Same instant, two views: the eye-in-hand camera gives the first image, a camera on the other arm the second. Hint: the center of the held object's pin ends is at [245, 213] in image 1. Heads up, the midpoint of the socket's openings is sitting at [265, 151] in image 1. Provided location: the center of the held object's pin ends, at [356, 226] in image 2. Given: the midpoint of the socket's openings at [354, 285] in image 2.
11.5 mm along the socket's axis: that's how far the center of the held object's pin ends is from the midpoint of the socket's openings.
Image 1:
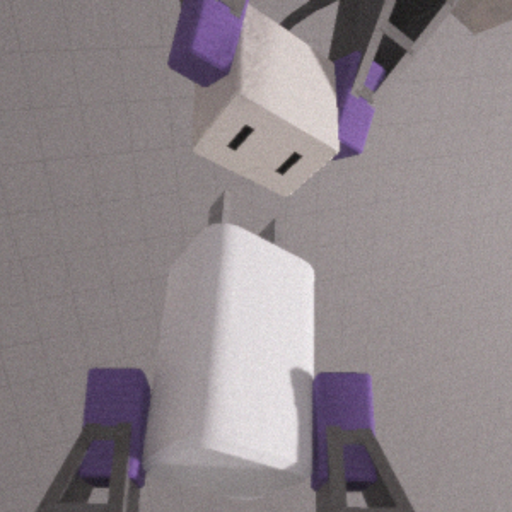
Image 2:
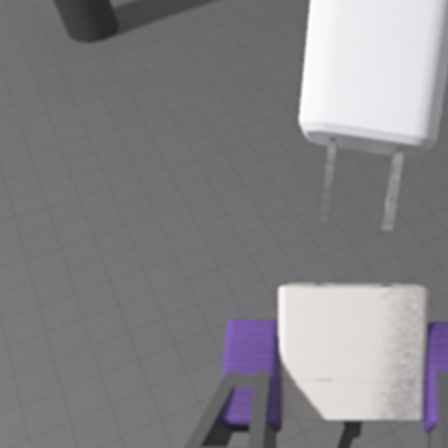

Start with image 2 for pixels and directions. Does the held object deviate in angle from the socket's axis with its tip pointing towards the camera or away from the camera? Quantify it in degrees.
4.8 deg away
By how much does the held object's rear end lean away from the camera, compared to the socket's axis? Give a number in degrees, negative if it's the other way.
-4.8
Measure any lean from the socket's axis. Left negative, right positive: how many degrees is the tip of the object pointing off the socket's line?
-6.8°
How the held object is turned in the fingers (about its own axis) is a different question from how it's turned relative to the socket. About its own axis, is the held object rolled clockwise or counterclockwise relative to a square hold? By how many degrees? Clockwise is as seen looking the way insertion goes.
31.6 deg clockwise
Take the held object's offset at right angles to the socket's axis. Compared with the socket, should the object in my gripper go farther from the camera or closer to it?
It should go closer to the camera.
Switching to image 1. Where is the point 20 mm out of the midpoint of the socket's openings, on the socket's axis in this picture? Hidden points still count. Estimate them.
[265, 232]
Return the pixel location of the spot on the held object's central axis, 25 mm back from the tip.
[238, 309]
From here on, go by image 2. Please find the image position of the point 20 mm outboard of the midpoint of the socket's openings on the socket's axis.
[354, 176]
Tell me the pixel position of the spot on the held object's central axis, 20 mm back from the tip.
[369, 119]
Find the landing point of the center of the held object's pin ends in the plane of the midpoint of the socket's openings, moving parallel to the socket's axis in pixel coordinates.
[355, 284]
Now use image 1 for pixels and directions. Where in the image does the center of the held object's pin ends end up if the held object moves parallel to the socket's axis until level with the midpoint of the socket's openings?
[246, 169]
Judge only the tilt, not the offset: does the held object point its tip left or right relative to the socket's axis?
right
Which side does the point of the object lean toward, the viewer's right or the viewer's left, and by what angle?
The viewer's right, 2.7°
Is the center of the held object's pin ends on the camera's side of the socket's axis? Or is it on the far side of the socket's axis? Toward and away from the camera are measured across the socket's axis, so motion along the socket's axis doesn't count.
far side
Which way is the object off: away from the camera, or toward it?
away
